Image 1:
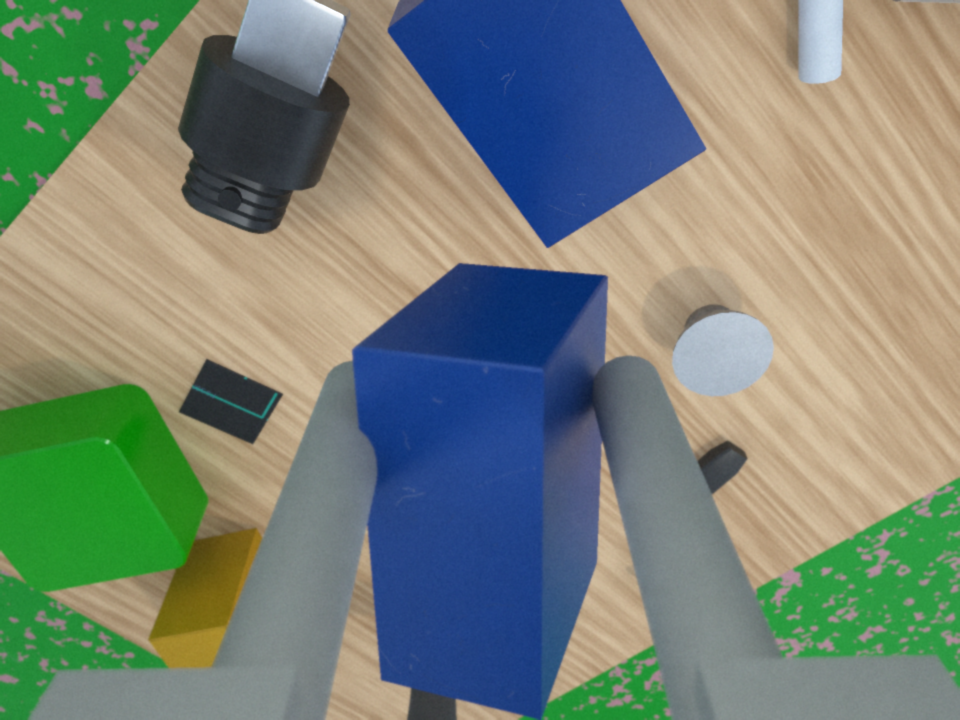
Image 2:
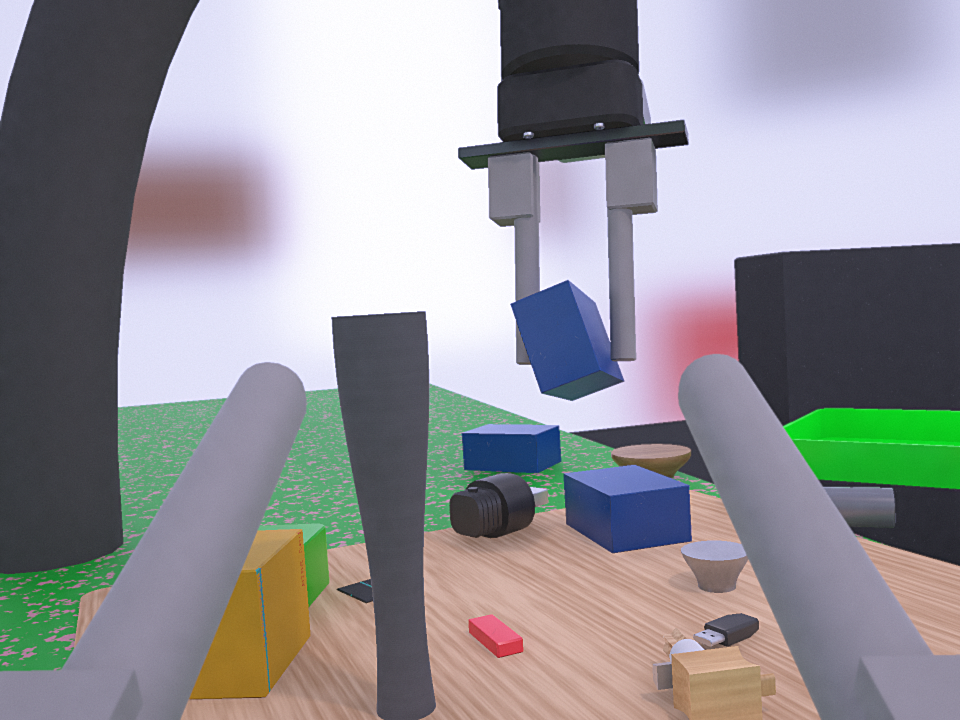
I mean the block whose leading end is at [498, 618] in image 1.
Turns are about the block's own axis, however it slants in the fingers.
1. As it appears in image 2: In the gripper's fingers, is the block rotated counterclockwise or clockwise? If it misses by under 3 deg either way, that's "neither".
Counterclockwise

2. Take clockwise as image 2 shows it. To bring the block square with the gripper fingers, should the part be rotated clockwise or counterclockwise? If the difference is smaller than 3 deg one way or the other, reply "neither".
Clockwise

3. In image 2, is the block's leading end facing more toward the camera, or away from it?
Toward

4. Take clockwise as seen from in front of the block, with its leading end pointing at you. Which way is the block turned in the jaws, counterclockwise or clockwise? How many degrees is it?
19 deg counterclockwise

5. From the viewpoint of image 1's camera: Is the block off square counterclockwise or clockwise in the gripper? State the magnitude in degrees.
19 deg clockwise
